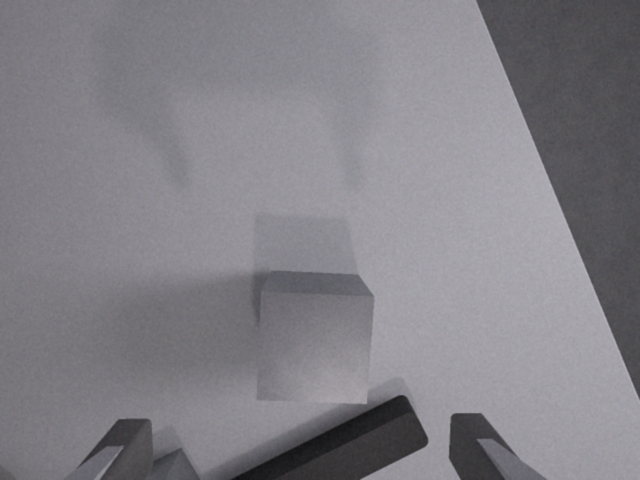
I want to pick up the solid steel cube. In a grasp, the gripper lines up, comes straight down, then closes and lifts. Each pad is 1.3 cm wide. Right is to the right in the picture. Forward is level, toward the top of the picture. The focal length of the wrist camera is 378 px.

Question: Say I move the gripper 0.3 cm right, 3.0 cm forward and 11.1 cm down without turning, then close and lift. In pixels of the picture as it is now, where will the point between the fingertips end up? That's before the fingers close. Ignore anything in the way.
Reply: (307, 273)

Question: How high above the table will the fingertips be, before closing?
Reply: 2.2 cm

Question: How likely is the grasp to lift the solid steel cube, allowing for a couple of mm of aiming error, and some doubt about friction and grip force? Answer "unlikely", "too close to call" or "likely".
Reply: too close to call

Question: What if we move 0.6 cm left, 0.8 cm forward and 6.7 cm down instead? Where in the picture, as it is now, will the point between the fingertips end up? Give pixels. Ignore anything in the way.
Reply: (291, 336)

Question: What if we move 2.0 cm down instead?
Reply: (303, 404)

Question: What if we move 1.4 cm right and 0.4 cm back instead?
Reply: (350, 449)

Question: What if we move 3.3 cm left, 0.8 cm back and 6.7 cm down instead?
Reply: (235, 370)

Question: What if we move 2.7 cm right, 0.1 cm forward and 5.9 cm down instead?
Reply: (361, 355)
